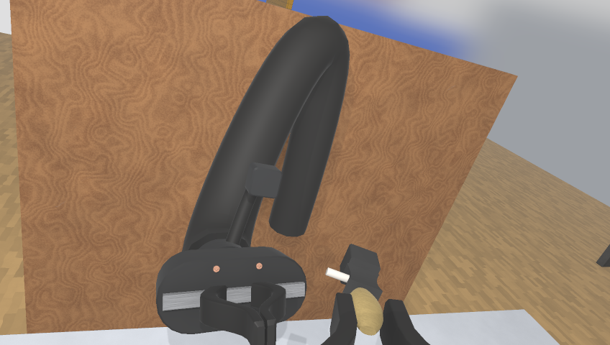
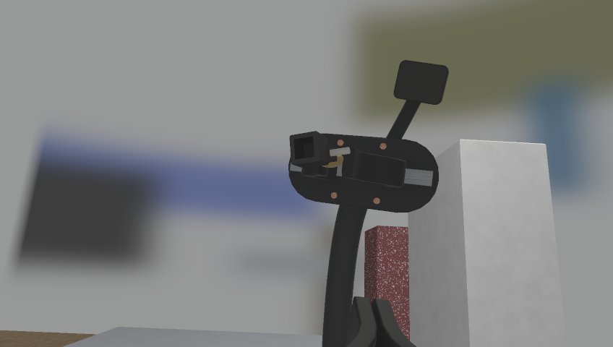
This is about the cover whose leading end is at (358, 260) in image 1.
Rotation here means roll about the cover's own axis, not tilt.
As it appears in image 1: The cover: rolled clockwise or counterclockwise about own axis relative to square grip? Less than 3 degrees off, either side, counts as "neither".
Clockwise
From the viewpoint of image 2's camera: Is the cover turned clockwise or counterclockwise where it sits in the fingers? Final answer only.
Counterclockwise
